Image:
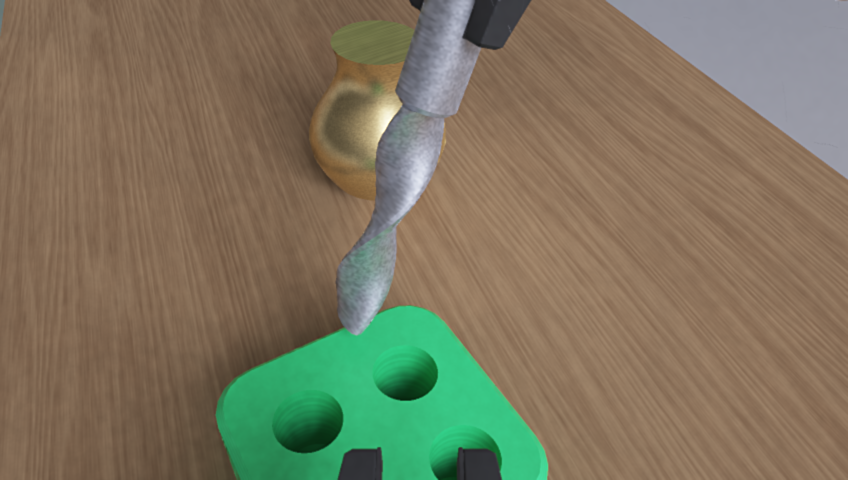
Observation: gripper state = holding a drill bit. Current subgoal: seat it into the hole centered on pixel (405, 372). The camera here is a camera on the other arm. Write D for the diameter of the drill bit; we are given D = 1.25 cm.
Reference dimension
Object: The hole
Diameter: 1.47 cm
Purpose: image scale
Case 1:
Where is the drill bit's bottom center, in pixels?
[350, 317]
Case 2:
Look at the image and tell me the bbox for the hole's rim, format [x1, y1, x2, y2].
[372, 345, 438, 400]
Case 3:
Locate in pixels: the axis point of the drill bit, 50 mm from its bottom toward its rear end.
[419, 118]
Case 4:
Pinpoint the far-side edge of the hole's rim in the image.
[404, 345]
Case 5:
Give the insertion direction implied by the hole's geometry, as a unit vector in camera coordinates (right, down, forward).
[-0.04, 0.71, 0.70]
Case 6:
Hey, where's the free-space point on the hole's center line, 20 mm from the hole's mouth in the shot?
[407, 315]
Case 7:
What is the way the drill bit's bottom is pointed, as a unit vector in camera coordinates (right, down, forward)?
[-0.32, 0.82, 0.47]
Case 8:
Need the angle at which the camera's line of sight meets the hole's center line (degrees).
34°
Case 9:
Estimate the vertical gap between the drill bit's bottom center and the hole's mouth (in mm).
5 mm
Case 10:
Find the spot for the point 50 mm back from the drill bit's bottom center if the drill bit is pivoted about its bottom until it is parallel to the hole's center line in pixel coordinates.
[339, 136]
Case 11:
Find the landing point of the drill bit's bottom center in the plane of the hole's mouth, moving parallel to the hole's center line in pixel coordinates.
[350, 329]
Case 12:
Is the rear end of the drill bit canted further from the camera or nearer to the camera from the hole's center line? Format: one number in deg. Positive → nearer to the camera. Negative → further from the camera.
-14
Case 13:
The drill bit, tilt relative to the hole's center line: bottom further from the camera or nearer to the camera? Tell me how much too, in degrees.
Nearer, 14°
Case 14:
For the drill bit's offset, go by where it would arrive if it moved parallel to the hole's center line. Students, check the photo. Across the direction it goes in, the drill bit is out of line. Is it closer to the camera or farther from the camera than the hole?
Farther
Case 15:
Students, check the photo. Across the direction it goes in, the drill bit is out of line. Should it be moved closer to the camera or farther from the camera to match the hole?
Closer
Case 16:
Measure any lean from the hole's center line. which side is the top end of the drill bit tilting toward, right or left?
right
